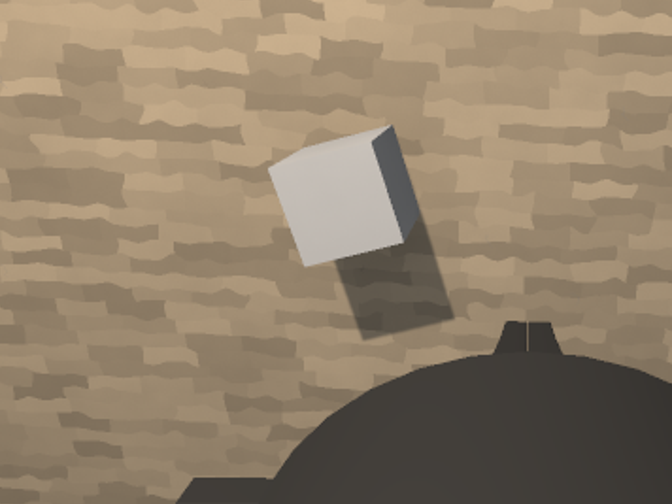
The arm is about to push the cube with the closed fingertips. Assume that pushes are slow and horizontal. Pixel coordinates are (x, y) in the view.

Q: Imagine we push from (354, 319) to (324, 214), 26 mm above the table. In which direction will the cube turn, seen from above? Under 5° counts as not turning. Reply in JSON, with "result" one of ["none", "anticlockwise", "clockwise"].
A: {"result": "clockwise"}

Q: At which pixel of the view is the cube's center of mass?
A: (350, 192)

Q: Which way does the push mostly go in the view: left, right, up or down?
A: up
